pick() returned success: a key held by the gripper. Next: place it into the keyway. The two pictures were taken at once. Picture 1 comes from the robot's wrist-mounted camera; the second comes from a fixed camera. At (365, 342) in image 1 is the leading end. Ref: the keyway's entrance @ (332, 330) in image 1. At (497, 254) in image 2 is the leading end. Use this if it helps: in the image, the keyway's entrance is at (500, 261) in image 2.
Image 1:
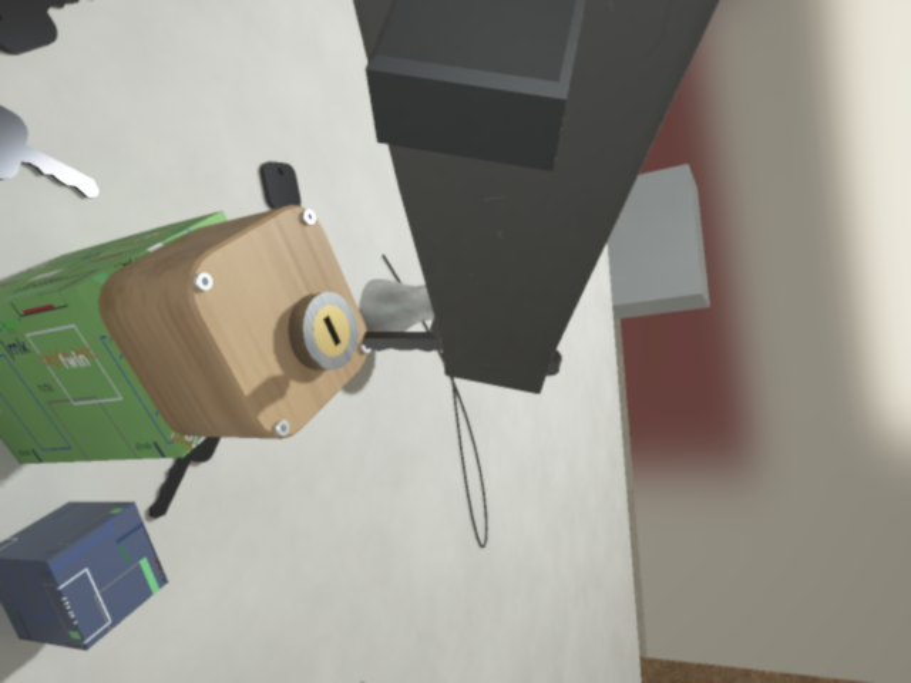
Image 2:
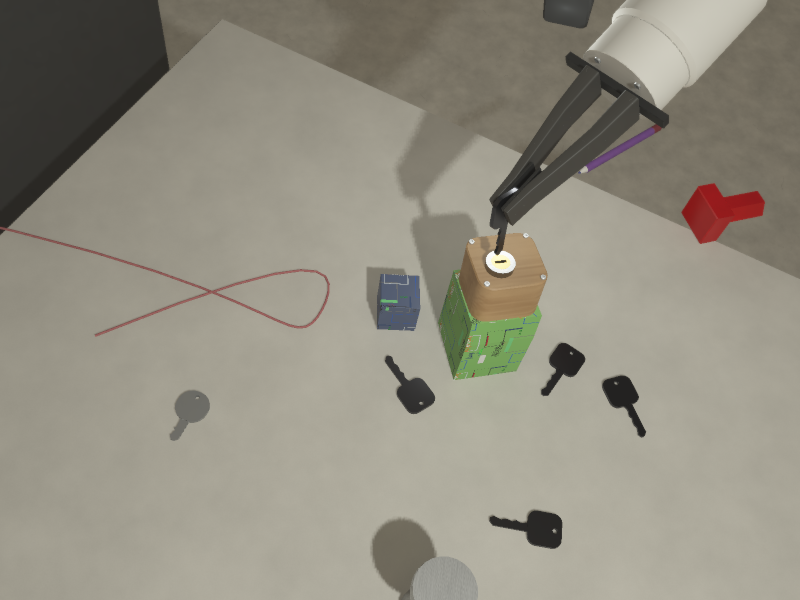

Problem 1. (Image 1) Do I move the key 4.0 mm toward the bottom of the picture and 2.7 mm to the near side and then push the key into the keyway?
No. That move goes the wrong way. Tilt the key's tail end 4° toward the top of the picture and 5° to the far side, pivoting on its leading end. Twist it 30° clockwise, as seen from its tail end. Move the key 4.0 mm toward the top of the picture and 2.7 mm to the near side. Then slide it straight in.
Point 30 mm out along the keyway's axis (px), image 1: (418, 323)
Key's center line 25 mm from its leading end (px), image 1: (435, 343)
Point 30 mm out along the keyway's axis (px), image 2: (508, 234)
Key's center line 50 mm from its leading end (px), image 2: (507, 200)
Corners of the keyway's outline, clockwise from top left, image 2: (494, 261), (506, 259), (507, 262), (495, 263)
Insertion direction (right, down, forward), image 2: [-0.08, 0.61, 0.79]
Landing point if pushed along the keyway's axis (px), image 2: (494, 263)
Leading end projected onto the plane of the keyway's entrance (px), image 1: (339, 344)
